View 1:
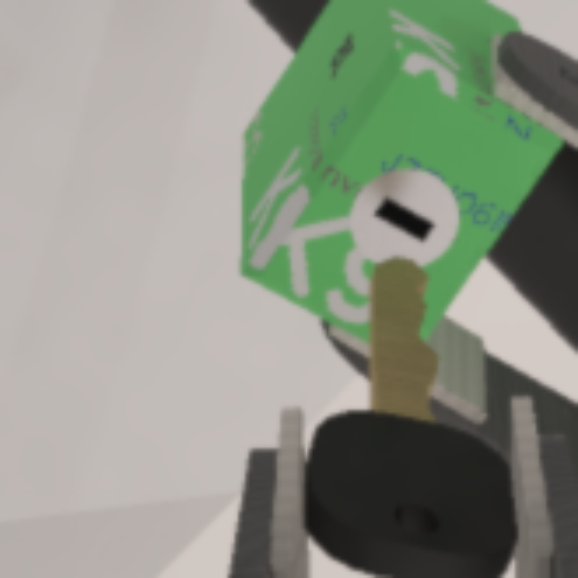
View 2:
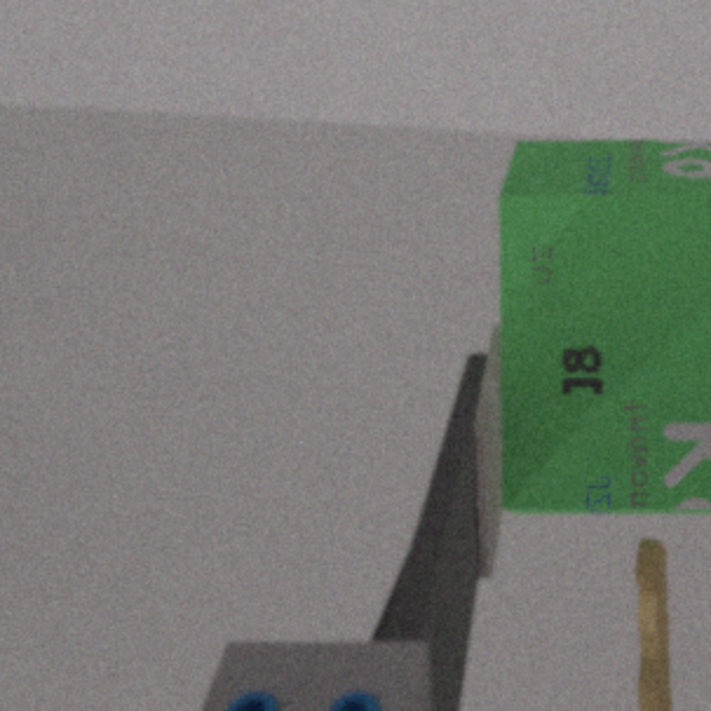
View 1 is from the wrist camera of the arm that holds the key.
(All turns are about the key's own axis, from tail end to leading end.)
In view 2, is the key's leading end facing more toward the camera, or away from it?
Toward
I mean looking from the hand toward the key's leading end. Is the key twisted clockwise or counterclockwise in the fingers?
Clockwise
